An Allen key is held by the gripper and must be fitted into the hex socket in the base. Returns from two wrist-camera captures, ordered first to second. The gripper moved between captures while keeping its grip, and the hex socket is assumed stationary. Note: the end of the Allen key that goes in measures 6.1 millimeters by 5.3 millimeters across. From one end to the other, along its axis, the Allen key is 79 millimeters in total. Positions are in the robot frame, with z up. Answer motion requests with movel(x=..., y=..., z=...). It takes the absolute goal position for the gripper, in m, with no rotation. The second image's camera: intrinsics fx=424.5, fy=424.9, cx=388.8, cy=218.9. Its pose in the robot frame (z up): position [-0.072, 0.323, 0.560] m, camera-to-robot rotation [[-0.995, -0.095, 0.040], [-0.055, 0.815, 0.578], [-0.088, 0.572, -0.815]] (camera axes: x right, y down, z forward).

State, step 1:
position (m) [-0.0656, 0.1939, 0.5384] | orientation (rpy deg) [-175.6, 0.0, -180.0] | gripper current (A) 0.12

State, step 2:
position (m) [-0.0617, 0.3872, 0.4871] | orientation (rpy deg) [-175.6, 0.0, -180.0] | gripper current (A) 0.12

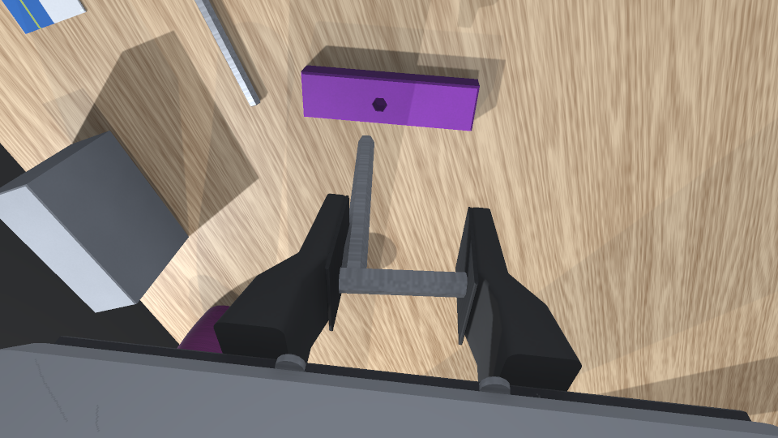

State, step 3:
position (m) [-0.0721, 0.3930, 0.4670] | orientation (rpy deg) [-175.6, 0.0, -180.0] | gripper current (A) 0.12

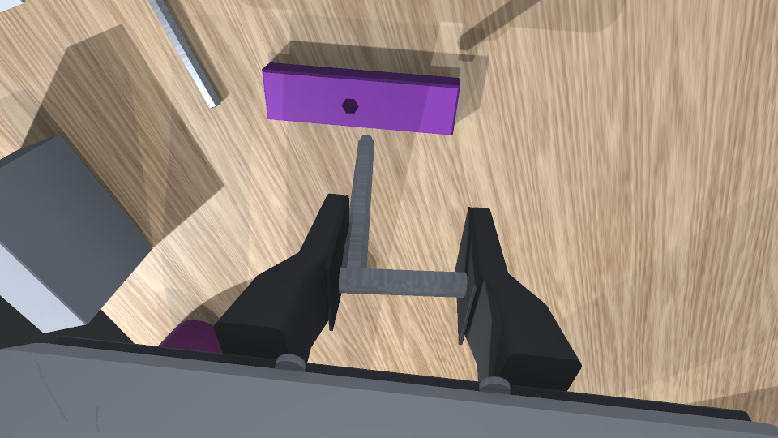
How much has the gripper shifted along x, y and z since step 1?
[-0.0065, 0.1991, -0.0714]

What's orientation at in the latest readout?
[-175.6, 0.0, -180.0]
